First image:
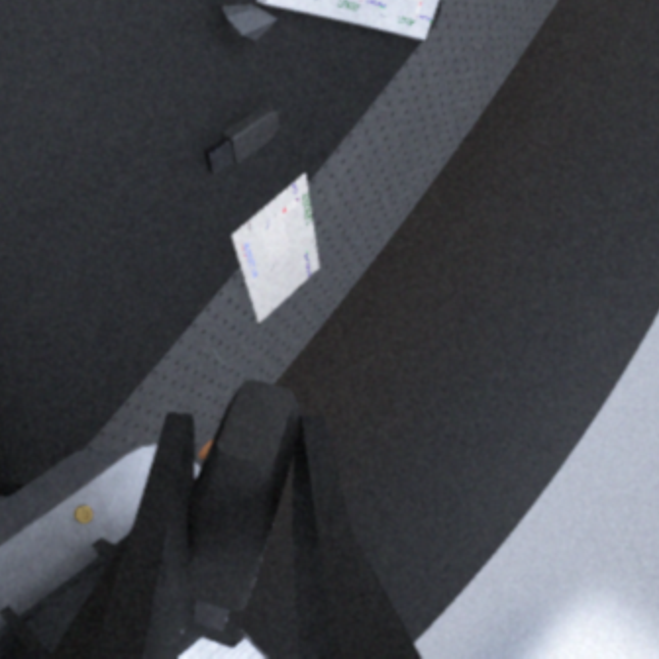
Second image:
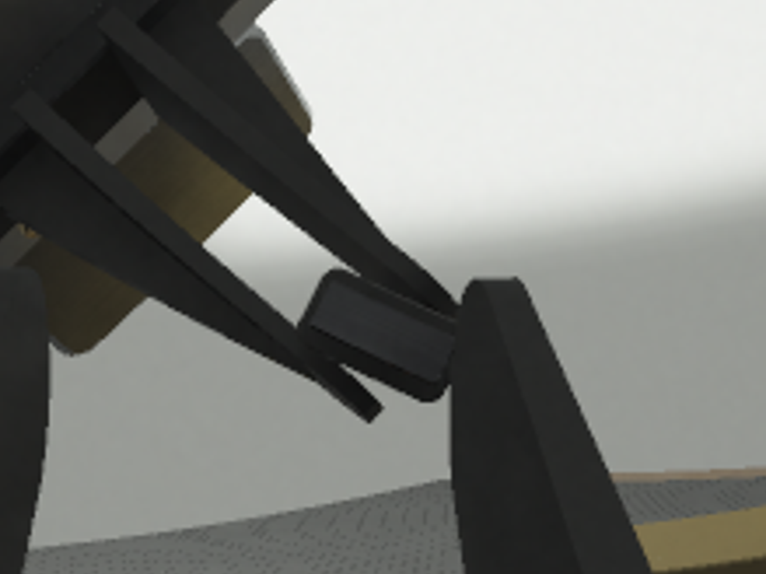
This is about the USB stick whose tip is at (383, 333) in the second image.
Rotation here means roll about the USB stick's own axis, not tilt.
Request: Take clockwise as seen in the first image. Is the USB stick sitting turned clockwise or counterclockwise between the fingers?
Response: Clockwise
